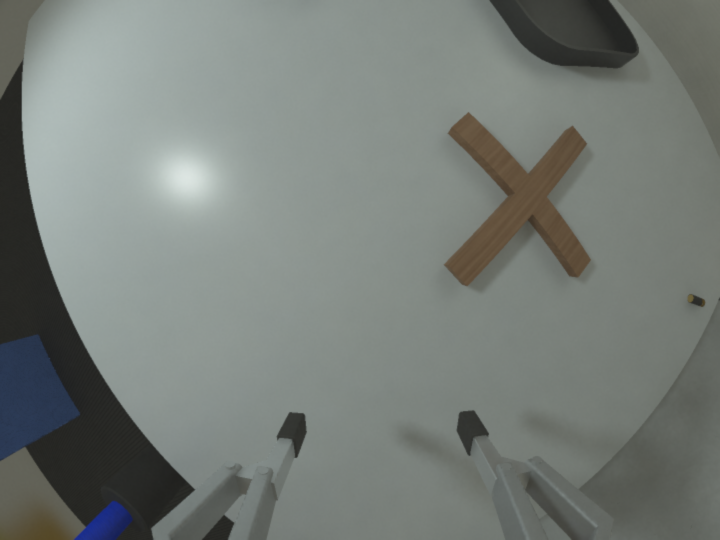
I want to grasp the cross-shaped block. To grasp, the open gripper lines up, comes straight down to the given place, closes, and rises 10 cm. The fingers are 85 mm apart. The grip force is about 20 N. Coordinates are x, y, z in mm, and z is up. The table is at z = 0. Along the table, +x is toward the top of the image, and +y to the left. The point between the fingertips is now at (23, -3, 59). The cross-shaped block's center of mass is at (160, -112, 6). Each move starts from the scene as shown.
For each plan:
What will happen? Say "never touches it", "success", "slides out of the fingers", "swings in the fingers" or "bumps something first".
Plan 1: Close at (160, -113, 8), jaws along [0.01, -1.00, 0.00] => success
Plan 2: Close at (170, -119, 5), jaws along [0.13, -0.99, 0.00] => success
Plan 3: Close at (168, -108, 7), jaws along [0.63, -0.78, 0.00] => bumps something first
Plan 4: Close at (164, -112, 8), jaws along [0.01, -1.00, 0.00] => success
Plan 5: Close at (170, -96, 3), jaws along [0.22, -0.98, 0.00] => bumps something first
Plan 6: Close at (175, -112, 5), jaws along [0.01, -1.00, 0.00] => success
